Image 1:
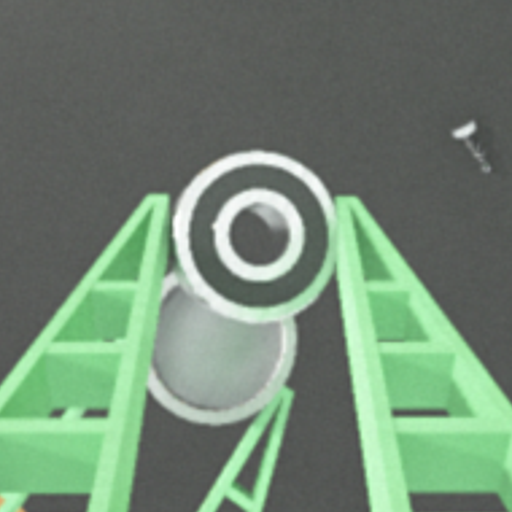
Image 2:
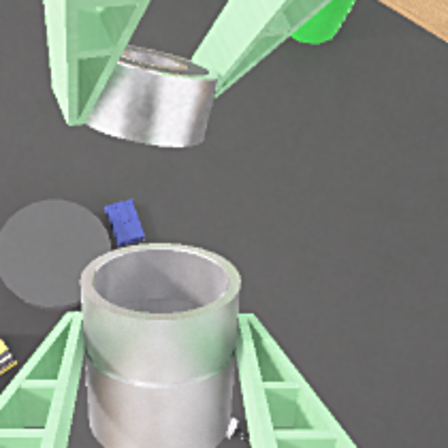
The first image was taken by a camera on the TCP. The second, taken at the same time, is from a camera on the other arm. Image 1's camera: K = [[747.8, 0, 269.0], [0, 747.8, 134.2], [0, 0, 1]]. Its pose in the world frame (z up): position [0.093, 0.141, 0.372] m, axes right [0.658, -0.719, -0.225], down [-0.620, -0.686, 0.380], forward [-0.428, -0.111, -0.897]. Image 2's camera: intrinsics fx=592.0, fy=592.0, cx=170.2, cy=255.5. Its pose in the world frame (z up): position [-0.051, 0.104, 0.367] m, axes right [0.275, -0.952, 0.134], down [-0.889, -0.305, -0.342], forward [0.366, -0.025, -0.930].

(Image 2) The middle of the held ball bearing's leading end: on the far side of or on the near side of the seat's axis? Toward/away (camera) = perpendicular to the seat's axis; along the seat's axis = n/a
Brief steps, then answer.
Leading end at [140, 123], seat at [160, 277]
Gap along the axis ≈ 28.9 mm
Pushed straight in, it lands at [141, 244]
Its miss has a component of 32.6 px to the far side
Scale that way ≈ 1.99 px/mm
Offset = 32.6 / 1.99 = 16.4 mm
=> Far side

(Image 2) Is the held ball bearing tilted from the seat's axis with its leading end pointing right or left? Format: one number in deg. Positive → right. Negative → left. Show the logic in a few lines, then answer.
Leading end at [140, 123]
10 mm back along its center line: [149, 77]
If it were straight, that would be at [139, 76]
The difference has a component of 9.6 px right
At about 4.78 px/mm, that's 9.6 / 4.78 = 2.0 mm
Its rear end leans asin(2.0 / 10) = 12° that way, so its leading end points left
=> -12
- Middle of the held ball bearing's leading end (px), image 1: [243, 239]
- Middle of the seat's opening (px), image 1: [216, 338]
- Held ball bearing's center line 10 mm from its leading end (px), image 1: [255, 235]
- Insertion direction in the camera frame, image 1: [-0.06, 0.31, 0.95]
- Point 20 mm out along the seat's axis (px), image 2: [161, 188]
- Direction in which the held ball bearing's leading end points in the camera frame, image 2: [-0.21, 0.87, 0.44]
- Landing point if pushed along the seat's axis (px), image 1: [240, 262]
